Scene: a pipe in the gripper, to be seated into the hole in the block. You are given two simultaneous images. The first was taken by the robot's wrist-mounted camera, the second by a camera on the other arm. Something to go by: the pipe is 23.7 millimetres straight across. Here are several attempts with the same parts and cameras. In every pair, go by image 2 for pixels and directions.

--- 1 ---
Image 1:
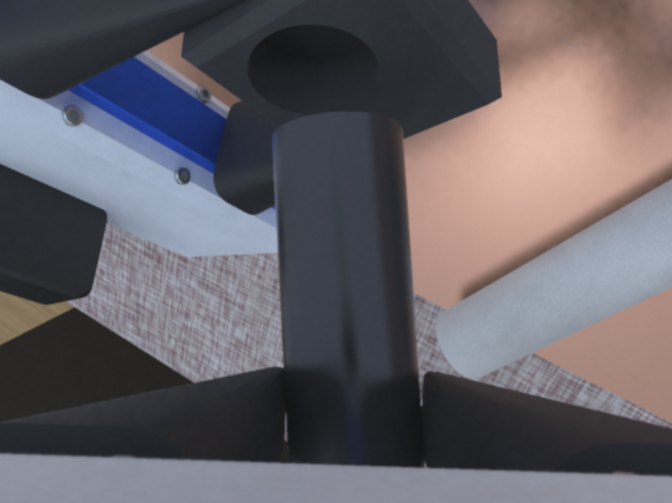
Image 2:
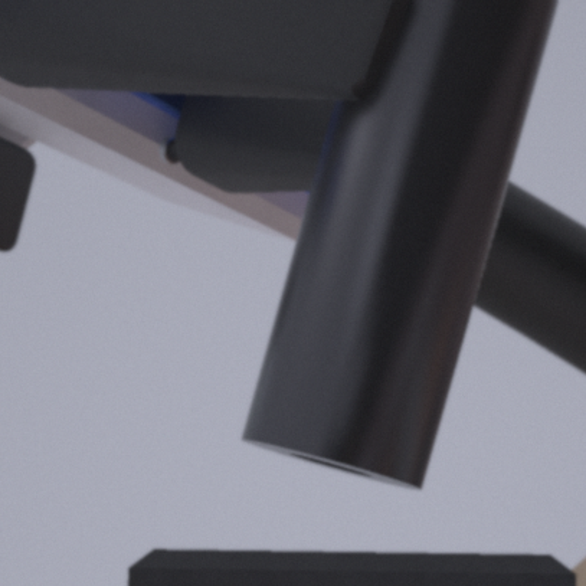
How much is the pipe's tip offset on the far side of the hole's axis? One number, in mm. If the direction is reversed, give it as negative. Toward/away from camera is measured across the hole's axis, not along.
2.3
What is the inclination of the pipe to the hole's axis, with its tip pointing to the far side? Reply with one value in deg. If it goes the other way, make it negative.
7
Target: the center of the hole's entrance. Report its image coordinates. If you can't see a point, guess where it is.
(294, 559)

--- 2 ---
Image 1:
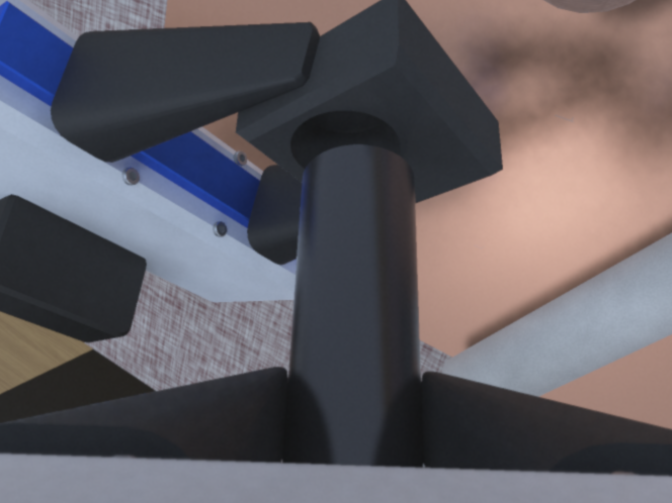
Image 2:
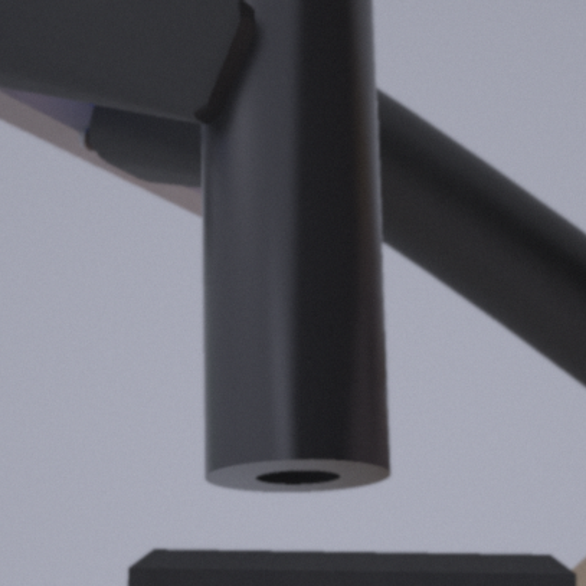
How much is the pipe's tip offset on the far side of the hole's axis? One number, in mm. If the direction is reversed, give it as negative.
3.6
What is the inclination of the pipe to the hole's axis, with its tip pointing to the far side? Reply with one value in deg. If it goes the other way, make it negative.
-2
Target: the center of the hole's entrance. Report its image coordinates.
(294, 559)

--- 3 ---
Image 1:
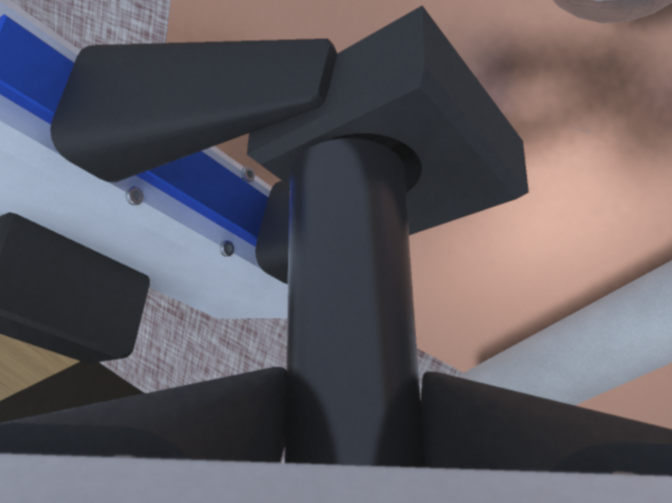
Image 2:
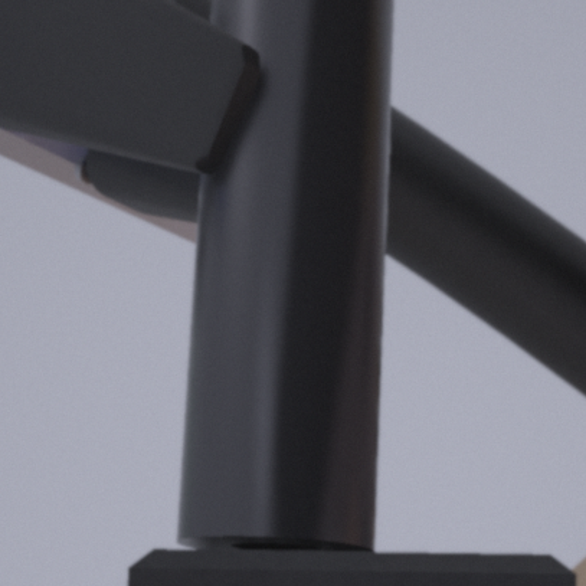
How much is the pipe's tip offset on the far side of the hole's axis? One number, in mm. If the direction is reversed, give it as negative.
-2.4
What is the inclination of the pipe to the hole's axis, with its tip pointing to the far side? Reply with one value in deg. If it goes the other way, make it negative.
-2
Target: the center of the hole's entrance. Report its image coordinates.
(294, 559)

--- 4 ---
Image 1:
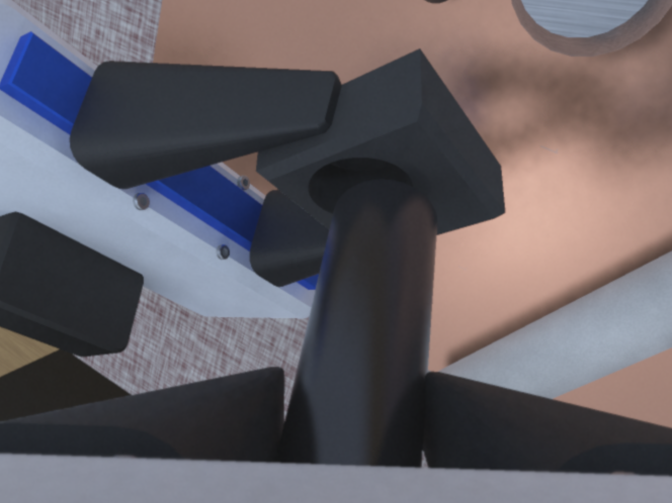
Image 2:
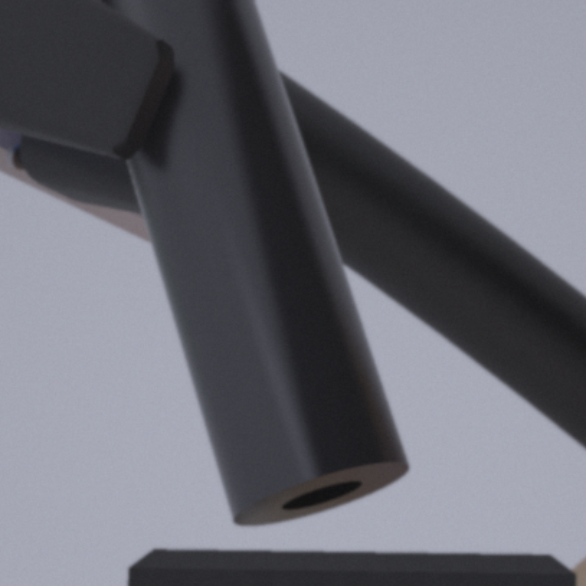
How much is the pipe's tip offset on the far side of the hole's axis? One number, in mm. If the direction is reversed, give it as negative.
4.6
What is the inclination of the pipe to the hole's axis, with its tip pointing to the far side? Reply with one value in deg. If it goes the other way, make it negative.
-4
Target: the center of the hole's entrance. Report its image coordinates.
(294, 559)

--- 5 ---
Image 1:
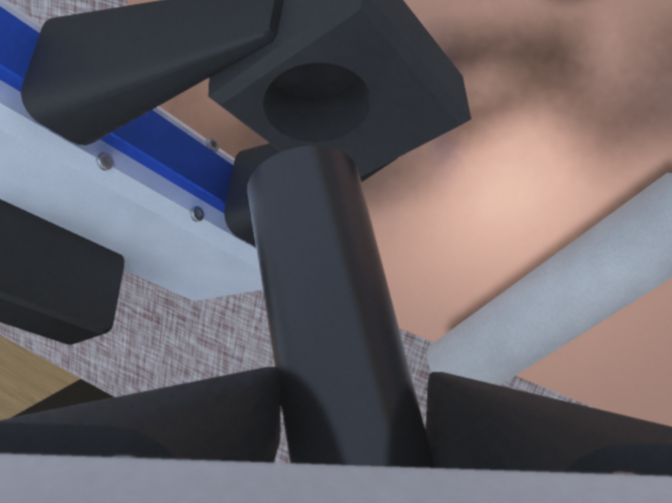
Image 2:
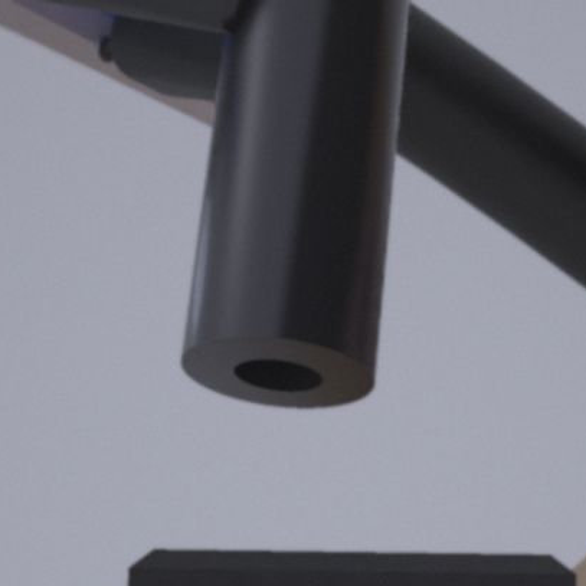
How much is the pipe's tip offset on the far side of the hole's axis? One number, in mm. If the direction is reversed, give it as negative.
-3.0
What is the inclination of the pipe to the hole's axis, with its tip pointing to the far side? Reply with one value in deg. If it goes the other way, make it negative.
-6
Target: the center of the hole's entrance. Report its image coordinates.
(294, 559)
